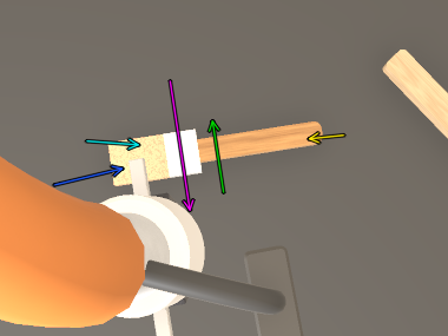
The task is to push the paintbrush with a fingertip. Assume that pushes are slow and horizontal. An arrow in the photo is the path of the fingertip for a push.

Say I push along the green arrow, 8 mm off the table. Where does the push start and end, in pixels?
From (223, 192) to (212, 121)

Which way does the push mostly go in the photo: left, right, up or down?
up

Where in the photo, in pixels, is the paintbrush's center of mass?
(201, 150)

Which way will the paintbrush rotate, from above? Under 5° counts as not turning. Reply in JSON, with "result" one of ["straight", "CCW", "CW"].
{"result": "CCW"}
